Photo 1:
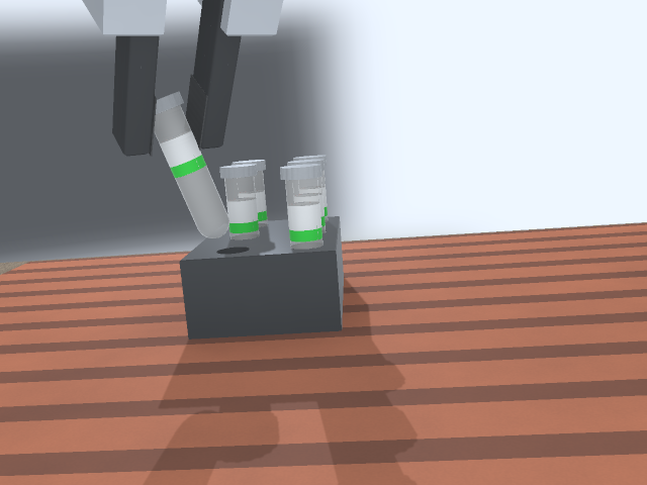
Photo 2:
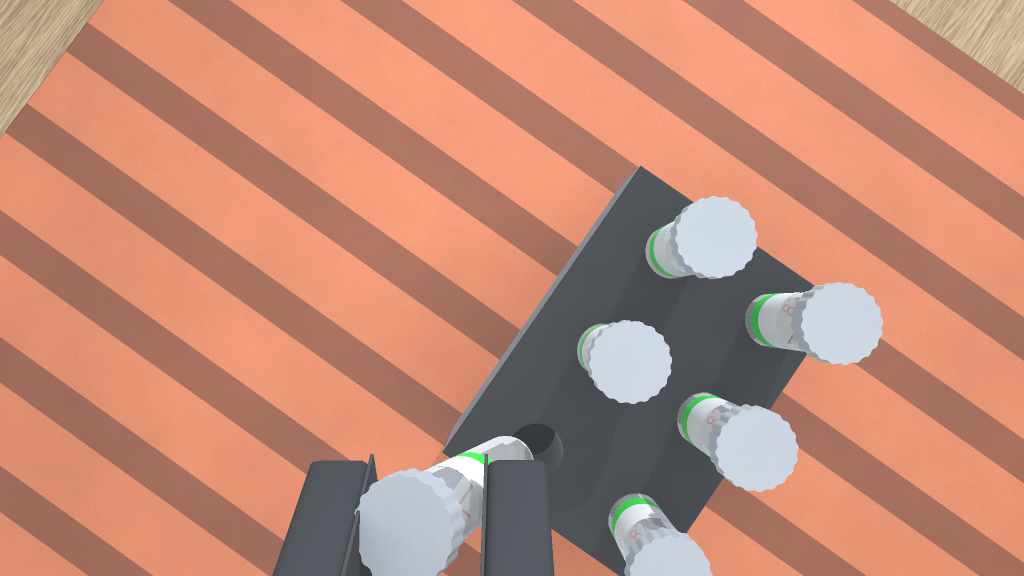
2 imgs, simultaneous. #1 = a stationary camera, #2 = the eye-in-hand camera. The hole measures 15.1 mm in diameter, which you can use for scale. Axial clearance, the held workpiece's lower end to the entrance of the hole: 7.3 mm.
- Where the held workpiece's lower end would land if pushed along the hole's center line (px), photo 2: [513, 453]
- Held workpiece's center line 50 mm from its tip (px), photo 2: [435, 510]
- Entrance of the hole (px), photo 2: [535, 451]
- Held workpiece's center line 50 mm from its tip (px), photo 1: [172, 129]
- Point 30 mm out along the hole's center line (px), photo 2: [542, 482]
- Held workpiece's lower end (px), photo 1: [219, 236]
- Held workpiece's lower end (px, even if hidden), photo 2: [513, 460]
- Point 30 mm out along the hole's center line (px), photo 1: [226, 183]
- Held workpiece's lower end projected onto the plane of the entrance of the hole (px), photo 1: [221, 252]
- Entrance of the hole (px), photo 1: [233, 250]
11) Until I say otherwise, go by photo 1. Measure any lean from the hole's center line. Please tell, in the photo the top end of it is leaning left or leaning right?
left
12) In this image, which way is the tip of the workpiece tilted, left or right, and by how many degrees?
Right, 17 degrees
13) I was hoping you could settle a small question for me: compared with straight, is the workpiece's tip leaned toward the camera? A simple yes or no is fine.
No
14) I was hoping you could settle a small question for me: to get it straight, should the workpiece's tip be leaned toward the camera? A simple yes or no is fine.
Yes
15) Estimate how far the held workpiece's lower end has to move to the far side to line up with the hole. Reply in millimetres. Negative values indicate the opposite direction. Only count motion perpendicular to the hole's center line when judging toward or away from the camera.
+3.0
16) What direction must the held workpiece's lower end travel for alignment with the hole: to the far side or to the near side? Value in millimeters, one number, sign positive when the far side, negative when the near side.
+3.0
